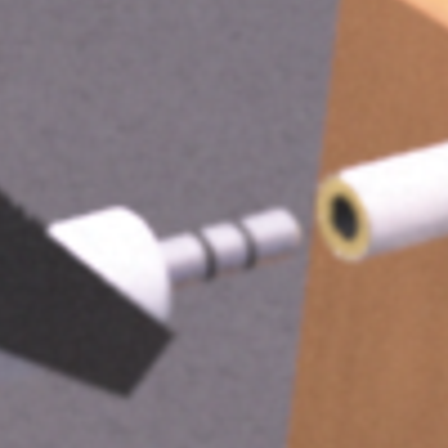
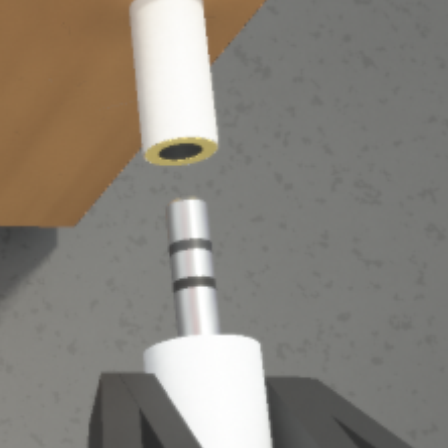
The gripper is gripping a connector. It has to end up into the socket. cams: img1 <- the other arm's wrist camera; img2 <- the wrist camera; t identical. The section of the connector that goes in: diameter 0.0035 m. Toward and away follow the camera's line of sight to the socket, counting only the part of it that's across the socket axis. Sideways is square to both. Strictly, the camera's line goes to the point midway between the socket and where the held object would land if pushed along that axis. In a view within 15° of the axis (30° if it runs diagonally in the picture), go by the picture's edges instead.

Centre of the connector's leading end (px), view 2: (185, 201)
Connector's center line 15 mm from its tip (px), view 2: (202, 362)
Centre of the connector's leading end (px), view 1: (290, 232)
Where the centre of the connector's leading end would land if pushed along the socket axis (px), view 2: (180, 151)
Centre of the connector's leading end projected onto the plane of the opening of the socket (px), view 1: (344, 217)
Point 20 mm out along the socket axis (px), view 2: (202, 362)
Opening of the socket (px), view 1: (344, 218)
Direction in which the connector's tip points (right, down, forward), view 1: [0.85, -0.19, 0.49]
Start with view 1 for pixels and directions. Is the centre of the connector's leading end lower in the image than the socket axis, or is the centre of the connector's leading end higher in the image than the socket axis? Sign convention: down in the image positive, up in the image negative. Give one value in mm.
0.0
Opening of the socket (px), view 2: (180, 151)
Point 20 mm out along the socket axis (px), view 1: (117, 280)
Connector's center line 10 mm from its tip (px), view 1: (177, 263)
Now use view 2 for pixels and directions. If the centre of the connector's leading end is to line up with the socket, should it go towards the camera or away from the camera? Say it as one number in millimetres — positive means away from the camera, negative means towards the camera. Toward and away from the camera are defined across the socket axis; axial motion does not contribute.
0.0
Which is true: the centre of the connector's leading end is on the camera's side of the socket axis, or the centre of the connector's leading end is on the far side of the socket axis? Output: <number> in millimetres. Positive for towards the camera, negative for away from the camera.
0.0
